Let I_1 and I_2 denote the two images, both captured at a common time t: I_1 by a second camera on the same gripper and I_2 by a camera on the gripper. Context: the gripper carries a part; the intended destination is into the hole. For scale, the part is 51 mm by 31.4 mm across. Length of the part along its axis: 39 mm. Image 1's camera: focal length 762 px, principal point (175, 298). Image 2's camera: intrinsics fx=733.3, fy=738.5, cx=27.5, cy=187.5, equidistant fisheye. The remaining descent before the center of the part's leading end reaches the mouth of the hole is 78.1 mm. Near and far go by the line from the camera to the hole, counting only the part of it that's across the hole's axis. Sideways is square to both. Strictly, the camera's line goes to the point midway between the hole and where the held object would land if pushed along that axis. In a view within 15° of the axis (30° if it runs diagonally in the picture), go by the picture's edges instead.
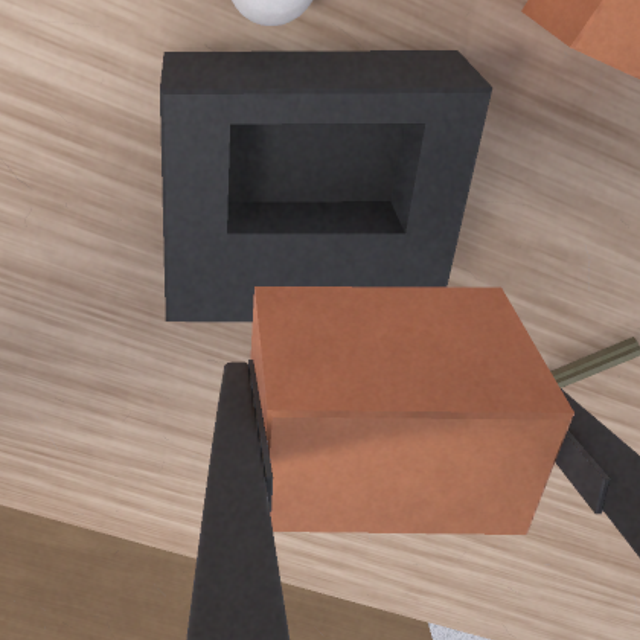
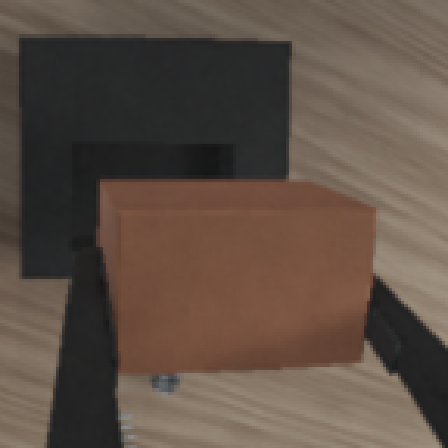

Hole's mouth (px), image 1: (321, 181)
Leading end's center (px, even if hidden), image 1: (366, 343)
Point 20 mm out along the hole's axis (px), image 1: (331, 212)
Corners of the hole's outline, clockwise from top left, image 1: (230, 124), (425, 123), (405, 234), (227, 234)
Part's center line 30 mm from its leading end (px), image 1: (395, 442)
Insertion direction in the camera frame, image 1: [0.02, -0.57, 0.82]
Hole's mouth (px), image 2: (153, 197)
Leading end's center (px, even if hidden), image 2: (205, 246)
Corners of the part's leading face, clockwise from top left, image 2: (102, 183), (305, 183), (297, 303), (100, 308)
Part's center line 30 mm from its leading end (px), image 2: (238, 280)
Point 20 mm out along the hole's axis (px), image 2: (163, 208)
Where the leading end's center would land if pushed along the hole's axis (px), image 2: (155, 193)
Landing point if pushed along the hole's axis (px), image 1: (319, 185)

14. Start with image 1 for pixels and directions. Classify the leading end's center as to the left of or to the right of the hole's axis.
Left

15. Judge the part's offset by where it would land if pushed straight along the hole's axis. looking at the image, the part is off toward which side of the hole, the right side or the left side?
the left side

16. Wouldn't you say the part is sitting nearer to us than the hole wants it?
No

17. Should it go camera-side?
Yes.
